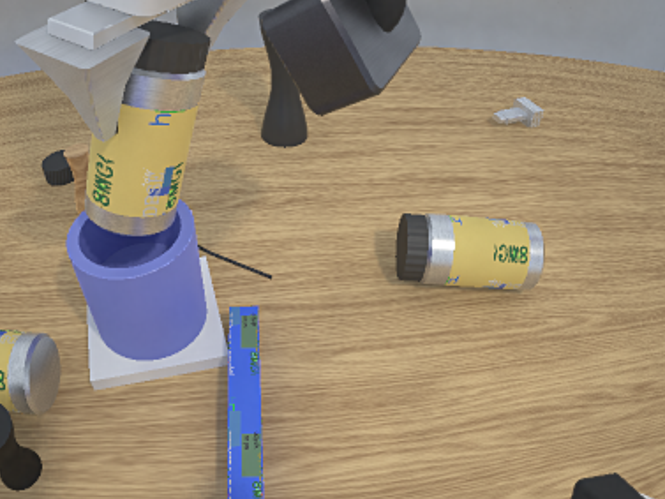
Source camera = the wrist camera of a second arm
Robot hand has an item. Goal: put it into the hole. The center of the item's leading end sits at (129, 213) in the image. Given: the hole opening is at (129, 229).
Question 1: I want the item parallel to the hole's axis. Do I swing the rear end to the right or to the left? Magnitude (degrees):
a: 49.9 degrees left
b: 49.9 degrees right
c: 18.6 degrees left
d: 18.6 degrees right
c
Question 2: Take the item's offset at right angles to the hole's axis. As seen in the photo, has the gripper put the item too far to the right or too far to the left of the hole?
It has put it too far to the right.
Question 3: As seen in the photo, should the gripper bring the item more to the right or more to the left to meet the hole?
It should bring it more to the left.
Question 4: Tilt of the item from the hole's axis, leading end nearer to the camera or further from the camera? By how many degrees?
nearer, 6.4 degrees
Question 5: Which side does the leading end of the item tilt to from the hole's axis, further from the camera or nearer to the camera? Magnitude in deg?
nearer, 6.4 degrees
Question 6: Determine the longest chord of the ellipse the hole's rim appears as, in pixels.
105 px
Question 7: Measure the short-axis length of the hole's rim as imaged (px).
69 px
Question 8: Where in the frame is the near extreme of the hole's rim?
(138, 265)
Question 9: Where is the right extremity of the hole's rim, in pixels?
(179, 216)
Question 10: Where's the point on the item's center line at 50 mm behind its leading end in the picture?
(145, 110)
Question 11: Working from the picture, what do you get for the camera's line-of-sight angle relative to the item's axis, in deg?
59.4 degrees
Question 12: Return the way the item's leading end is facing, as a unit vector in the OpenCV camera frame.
[-0.26, 0.79, 0.56]
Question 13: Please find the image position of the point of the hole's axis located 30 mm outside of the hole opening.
(116, 179)
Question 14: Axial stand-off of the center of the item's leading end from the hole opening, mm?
10 mm
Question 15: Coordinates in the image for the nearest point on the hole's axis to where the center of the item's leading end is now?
(124, 212)
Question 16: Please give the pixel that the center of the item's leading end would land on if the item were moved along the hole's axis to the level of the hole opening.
(133, 230)
